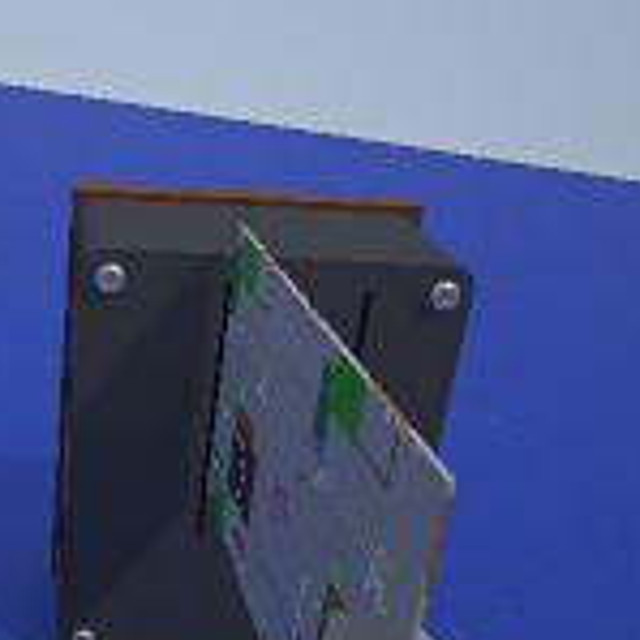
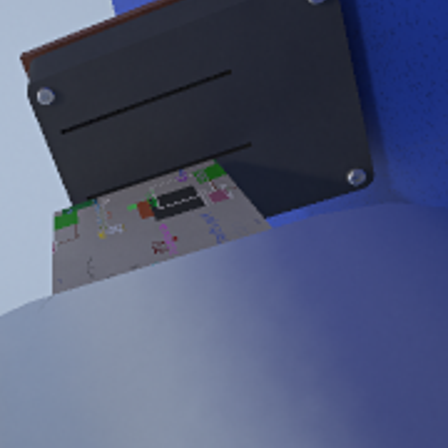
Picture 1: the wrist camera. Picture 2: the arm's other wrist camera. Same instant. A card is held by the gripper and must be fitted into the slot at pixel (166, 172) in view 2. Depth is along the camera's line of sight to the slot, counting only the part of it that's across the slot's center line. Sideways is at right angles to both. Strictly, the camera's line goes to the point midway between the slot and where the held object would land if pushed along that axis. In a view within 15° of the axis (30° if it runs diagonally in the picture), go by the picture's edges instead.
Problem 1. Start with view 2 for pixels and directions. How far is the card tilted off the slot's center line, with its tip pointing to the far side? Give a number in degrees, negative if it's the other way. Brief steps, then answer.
Tip at (131, 187)
30 mm back along its center line: (145, 227)
If it were straight, that would be at (148, 233)
The difference has a component of 6.3 px to the near side
At about 3.21 px/mm, that's 6.3 / 3.21 = 2.0 mm
Its tail end leans asin(2.0 / 30) = 4° that way, so its tip points to the far side
Final answer: 4

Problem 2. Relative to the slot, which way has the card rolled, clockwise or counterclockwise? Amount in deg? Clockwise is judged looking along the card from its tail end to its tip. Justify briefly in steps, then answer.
Across its tip, its midline runs from (57, 212) to (210, 161)
Matched to the slot, that would run from (57, 212) to (210, 161)
So it's rolled about 0°
Final answer: 0°

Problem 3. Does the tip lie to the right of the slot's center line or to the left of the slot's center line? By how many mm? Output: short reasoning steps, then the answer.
Tip at (131, 187), slot at (166, 172)
Gap along the axis ≈ 2.8 mm
Pushed straight in, it lands at (130, 183)
Its miss has a component of 38.1 px left
Scale that way ≈ 3.13 px/mm
Offset = 38.1 / 3.13 = 12.2 mm
Final answer: 12.2 mm left
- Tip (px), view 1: (224, 366)
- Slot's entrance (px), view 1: (213, 417)
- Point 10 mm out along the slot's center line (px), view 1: (221, 442)
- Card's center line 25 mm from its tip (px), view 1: (256, 429)
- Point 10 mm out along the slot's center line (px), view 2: (173, 185)
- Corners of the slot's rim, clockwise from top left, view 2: (88, 196), (248, 142), (249, 147), (90, 200)
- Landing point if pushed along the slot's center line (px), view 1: (222, 360)
